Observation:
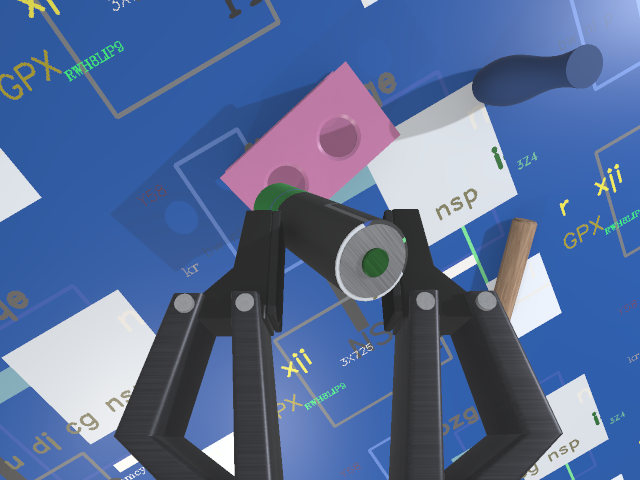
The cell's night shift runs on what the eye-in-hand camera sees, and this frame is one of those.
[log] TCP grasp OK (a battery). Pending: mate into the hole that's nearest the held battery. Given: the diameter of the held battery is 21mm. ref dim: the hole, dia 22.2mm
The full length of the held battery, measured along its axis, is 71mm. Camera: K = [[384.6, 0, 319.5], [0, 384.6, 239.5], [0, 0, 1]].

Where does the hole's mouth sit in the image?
(286, 185)

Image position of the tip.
(278, 209)

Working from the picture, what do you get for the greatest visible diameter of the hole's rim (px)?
38 px

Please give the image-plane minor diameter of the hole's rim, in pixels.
38 px

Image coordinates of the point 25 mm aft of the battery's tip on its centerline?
(302, 222)

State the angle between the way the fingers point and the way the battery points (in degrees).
50.8 deg

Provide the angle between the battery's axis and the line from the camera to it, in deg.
22.2 deg

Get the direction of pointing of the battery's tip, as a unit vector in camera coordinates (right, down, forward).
[-0.43, -0.25, 0.87]

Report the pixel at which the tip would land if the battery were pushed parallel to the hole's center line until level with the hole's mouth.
(271, 184)
